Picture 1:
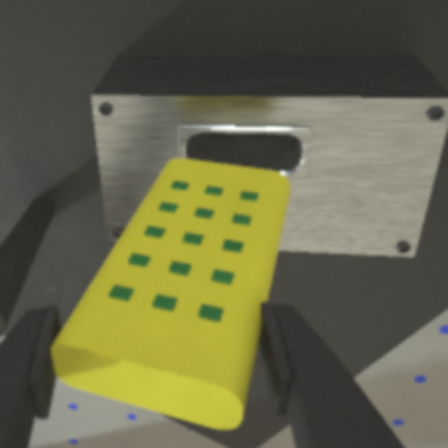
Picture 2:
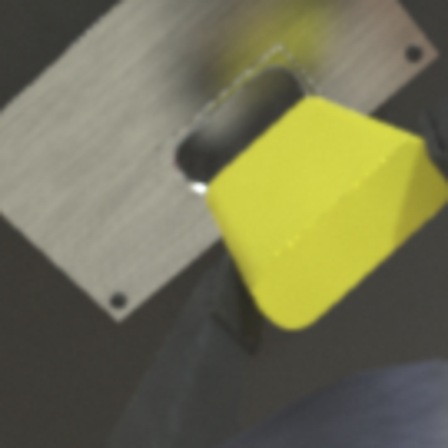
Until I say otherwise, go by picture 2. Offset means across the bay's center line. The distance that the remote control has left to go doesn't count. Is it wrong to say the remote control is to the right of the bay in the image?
No
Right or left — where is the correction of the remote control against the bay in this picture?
Left
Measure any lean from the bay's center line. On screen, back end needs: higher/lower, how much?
Lower, 7°
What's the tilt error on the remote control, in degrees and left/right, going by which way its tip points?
8° left
